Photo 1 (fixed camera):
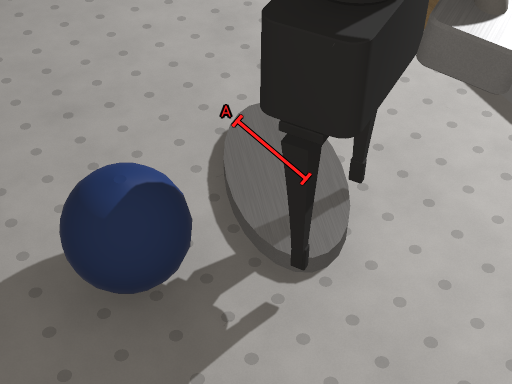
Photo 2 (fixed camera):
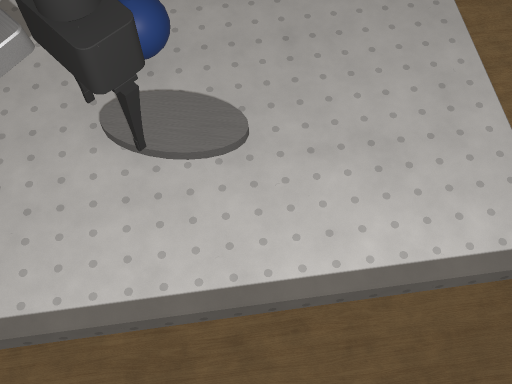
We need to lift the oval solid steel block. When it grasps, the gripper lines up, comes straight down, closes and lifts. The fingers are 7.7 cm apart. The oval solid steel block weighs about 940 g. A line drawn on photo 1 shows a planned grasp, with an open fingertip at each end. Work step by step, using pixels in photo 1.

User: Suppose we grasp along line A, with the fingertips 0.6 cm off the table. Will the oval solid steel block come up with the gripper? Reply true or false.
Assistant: Open fingertips: (237, 120) and (305, 178)
Way in: a finger hits the oval solid steel block at (311, 169).
Answer: false
